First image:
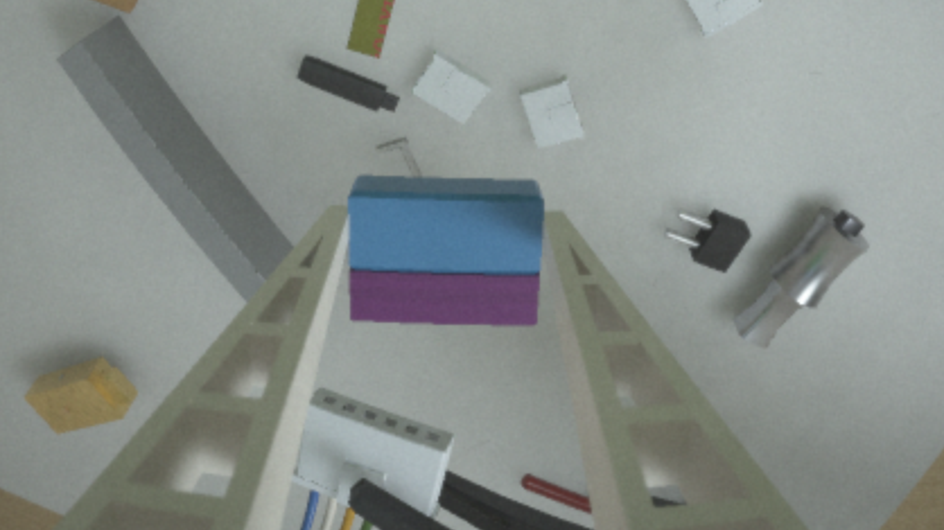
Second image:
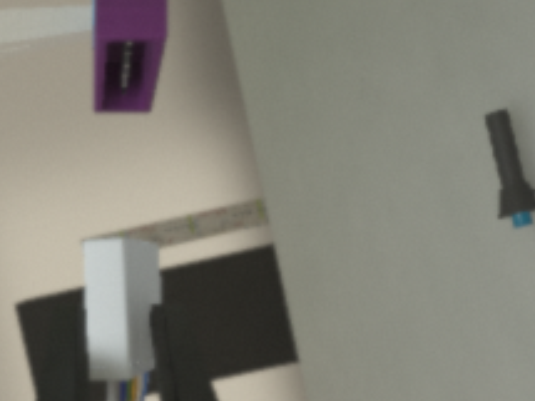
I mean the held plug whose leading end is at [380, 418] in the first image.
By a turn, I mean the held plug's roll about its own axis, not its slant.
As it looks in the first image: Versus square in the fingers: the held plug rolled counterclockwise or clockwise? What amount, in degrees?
Clockwise, 15.7°

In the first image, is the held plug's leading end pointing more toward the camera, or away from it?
Toward

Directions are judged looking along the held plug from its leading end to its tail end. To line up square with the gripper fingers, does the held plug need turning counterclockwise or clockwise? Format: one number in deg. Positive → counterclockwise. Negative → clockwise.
15.7

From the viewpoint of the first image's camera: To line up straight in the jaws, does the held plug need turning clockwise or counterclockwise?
Counterclockwise

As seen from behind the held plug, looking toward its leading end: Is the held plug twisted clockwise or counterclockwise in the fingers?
Counterclockwise
